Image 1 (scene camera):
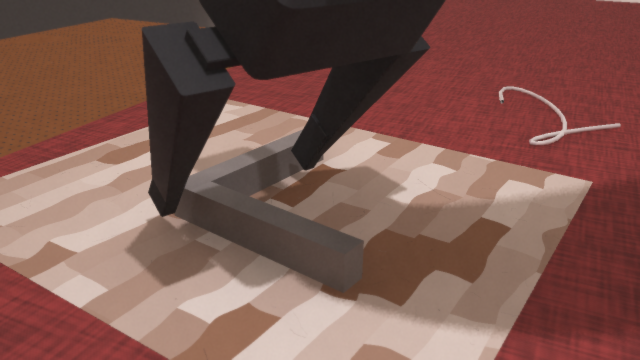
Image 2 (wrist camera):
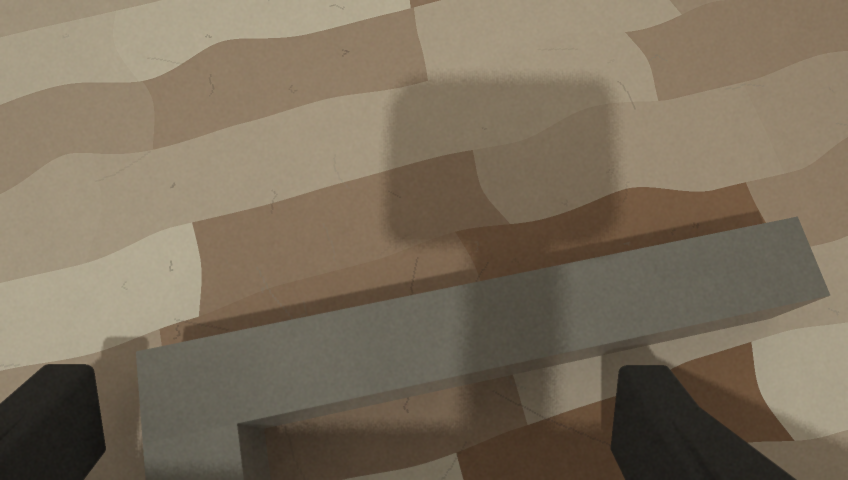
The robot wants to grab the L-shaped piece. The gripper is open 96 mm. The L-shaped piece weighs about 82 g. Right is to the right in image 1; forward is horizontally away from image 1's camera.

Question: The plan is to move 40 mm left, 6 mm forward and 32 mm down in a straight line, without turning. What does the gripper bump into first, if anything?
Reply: The L-shaped piece
